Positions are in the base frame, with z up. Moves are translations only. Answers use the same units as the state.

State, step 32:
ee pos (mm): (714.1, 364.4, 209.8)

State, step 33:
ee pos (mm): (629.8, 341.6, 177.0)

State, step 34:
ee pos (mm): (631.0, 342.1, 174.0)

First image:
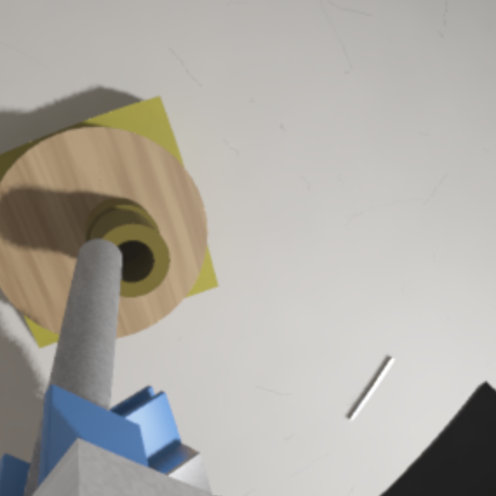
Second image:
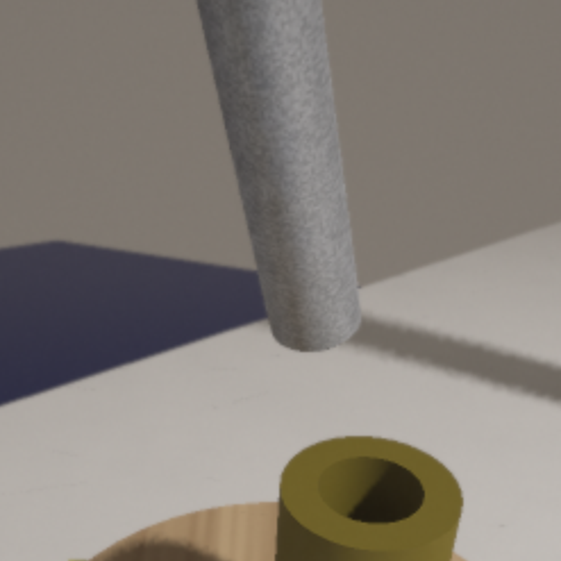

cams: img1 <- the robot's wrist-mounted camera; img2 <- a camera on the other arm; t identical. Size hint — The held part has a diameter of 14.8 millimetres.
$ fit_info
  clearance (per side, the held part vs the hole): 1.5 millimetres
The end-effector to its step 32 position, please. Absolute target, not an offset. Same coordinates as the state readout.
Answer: (714.1, 364.4, 209.8)

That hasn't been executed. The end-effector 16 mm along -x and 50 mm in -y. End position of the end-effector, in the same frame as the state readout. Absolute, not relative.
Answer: (615.0, 292.1, 174.0)
